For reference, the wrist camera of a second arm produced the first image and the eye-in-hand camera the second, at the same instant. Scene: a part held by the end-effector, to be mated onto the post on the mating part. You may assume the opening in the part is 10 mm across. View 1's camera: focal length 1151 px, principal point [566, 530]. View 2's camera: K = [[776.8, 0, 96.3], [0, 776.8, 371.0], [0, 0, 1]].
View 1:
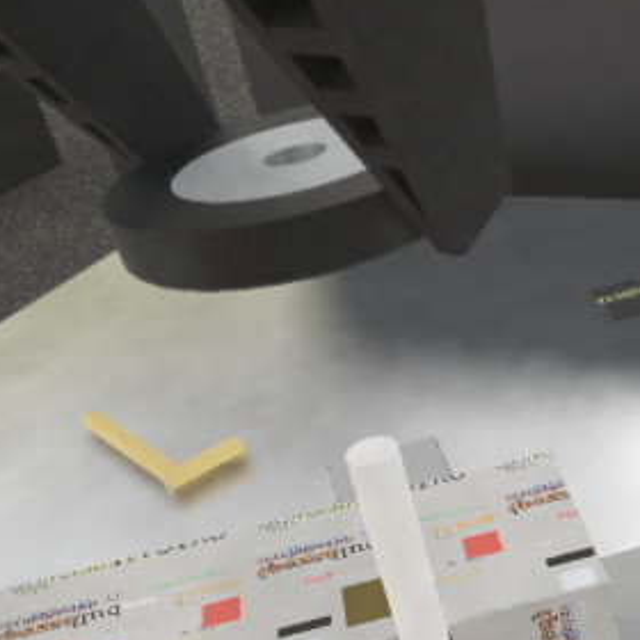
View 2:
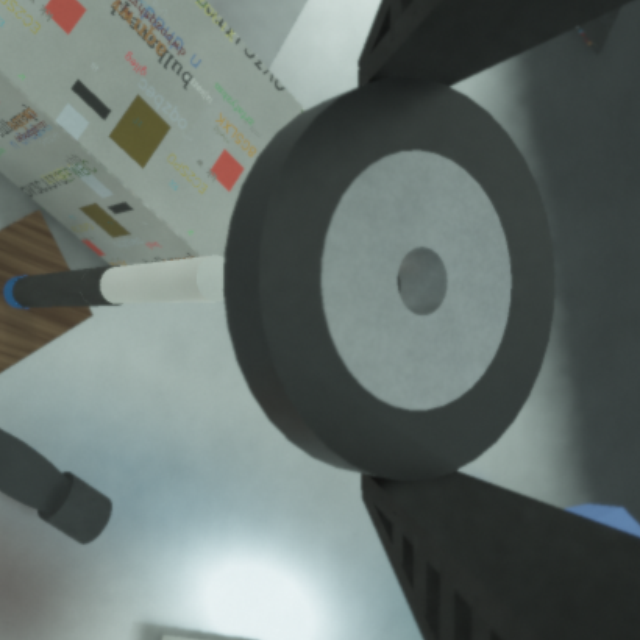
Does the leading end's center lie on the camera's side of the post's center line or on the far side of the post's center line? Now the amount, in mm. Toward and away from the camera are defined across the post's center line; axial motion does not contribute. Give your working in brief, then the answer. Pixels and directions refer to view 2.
View 2: leading end at [376, 285], post at [216, 278]
View 1: leading end at [312, 212], post at [371, 451]
Let g be the gap along the axis, d the offset away from view 2's camera, and s the offset downward in view 2
s ≈ 2.9 mm
In view 2 it looks 24.7 mm out along the axis: 0.55 g + 0.83 d - 0.01 s = 24.7
In view 1 it looks 38.0 mm out along the axis: 0.86 g + 0.31 d - 0.4 s = 38.0
Solving: g = 45.7 mm, d = -0.5 mm
Answer: 0.5 mm to the camera's side
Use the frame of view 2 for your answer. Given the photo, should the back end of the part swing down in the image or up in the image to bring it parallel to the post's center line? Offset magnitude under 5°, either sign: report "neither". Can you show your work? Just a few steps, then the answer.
Leading end at [376, 285]
10 mm back along its center line: [428, 280]
If it were straight, that would be at [428, 283]
The difference has a component of 2.8 px up in the image
At about 6.94 px/mm, that's 2.8 / 6.94 = 0.4 mm
Its back end leans asin(0.4 / 10) = 2° that way, so its leading end points down in the image
Answer: neither
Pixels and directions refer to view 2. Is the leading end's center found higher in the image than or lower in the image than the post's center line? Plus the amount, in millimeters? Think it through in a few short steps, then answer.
Leading end at [376, 285], post at [216, 278]
Gap along the axis ≈ 45.7 mm
Pushed straight on, it lands at [214, 292]
Its miss has a component of 13.8 px down in the image
Scale that way ≈ 4.79 px/mm
Offset = 13.8 / 4.79 = 2.9 mm
Answer: 2.9 mm lower
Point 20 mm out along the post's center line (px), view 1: [343, 353]
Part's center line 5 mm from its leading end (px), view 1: [302, 180]
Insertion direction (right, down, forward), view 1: [0.14, 0.79, 0.59]
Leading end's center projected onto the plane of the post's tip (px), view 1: [380, 456]
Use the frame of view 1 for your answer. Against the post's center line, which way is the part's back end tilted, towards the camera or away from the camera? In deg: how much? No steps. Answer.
2° away
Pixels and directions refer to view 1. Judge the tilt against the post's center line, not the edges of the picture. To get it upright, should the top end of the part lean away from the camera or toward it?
toward
